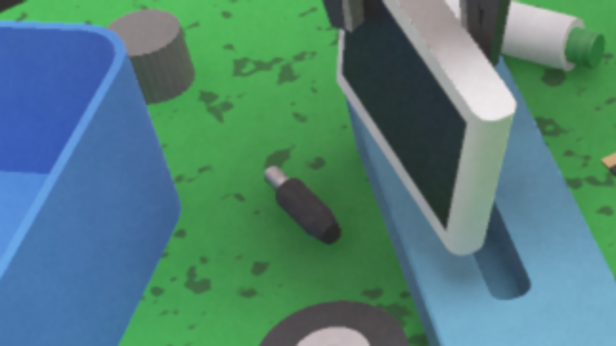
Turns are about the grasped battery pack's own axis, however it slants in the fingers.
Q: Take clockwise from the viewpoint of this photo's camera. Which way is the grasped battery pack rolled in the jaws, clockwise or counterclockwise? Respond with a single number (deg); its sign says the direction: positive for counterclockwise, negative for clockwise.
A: -29.6
